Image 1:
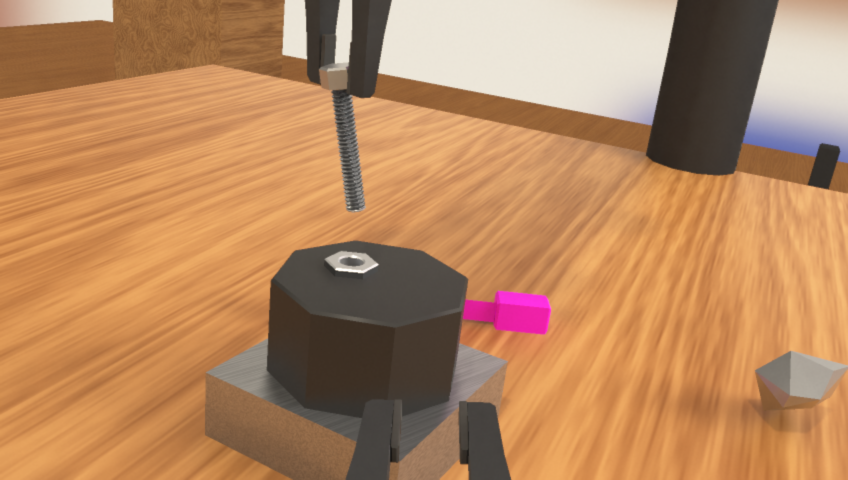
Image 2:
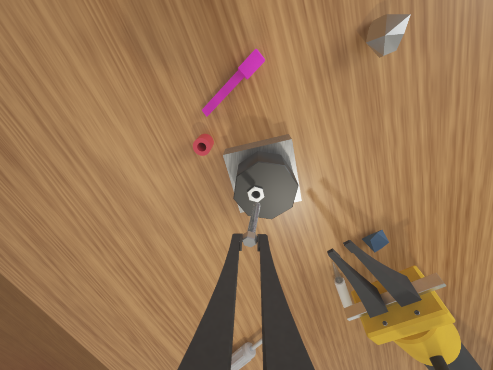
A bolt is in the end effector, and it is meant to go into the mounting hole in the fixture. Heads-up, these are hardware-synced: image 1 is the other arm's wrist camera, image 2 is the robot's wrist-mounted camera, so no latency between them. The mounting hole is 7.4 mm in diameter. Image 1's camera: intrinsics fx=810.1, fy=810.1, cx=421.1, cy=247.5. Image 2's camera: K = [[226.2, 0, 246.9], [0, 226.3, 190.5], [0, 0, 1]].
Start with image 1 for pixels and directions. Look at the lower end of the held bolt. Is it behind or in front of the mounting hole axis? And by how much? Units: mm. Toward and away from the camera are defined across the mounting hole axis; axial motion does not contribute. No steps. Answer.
in front, 1 mm

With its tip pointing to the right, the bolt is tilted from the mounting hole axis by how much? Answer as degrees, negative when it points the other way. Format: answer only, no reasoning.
+11

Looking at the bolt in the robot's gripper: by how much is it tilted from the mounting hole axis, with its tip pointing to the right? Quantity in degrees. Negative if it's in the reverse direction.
+11

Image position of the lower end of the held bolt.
(356, 209)

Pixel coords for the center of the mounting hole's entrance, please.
(351, 260)

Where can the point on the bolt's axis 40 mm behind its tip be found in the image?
(339, 72)

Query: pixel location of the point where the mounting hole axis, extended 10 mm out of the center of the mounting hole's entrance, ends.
(354, 230)

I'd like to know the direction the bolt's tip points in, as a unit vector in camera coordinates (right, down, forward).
[0.09, 0.92, 0.37]

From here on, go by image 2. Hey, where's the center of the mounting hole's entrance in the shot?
(255, 194)

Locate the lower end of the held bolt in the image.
(256, 204)

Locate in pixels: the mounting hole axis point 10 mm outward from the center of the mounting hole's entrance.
(256, 200)

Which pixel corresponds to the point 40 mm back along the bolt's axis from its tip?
(249, 240)

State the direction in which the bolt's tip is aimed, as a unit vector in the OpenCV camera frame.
[0.16, -0.56, 0.81]

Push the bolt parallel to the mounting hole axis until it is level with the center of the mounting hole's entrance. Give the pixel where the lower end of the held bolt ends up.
(256, 195)

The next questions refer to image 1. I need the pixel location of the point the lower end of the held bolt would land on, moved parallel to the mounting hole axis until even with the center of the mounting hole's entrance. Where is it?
(351, 262)
